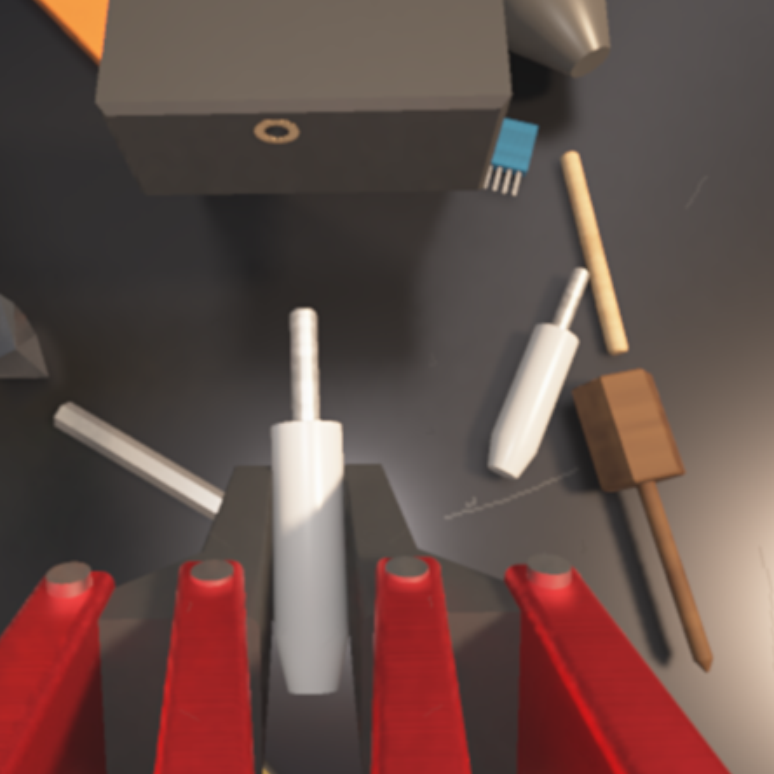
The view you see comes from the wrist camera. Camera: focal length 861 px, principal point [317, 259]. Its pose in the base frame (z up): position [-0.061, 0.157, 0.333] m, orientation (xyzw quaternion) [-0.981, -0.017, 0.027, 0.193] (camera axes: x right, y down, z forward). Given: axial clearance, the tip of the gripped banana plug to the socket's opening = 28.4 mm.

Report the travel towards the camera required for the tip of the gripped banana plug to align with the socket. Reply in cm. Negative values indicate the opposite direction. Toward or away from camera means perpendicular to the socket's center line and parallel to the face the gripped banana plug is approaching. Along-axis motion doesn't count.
+0.6
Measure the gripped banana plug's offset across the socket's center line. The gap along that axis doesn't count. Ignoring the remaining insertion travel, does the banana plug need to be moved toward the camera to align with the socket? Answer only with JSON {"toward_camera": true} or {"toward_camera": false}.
{"toward_camera": true}
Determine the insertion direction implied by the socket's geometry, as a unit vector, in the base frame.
[-0.03, 1.00, 0.00]
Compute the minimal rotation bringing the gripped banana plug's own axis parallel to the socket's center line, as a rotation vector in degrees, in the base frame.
[-3, 0, -2]
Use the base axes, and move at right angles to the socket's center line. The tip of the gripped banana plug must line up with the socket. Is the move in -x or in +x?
-x
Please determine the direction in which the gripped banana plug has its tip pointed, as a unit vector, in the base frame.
[-0.07, 1.00, 0.06]
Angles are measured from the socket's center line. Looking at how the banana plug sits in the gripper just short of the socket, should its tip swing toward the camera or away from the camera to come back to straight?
Its tip should swing 3.1° away from the camera.
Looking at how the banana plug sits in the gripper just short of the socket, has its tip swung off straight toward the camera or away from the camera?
Its tip has swung 3.1° toward the camera.
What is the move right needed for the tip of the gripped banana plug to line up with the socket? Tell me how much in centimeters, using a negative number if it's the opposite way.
-0.5
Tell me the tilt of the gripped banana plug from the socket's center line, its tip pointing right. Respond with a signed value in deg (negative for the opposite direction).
-2.4
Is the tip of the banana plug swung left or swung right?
It's swung left.
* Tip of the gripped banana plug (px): [303, 310]
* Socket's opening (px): [276, 131]
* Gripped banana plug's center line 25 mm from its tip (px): [307, 474]
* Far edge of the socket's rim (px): [276, 138]
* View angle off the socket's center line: 59.3°
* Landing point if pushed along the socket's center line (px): [305, 151]
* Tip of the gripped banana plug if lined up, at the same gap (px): [271, 296]
